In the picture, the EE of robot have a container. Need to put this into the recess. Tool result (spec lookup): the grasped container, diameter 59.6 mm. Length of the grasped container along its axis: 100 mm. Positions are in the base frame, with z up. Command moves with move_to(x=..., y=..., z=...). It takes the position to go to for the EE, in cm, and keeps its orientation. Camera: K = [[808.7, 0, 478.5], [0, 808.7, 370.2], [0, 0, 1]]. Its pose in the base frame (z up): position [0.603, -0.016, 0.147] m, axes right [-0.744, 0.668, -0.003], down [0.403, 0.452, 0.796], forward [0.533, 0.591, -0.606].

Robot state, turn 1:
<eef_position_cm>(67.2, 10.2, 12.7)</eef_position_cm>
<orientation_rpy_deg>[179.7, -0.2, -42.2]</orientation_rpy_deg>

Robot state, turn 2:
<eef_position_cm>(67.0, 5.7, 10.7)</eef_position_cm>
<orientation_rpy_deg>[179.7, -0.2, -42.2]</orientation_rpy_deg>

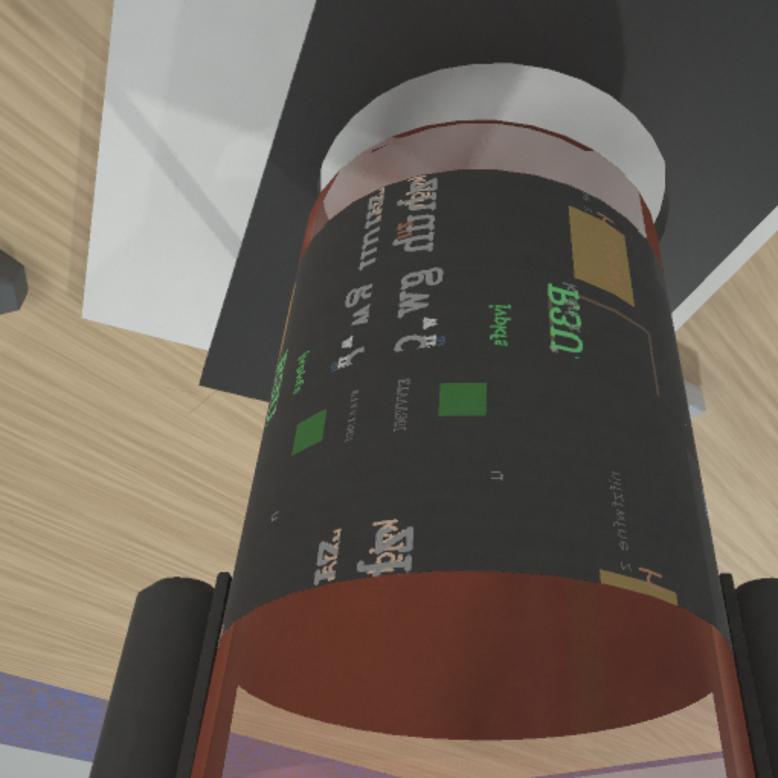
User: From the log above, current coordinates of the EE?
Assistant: (67.0, 5.7, 10.7)
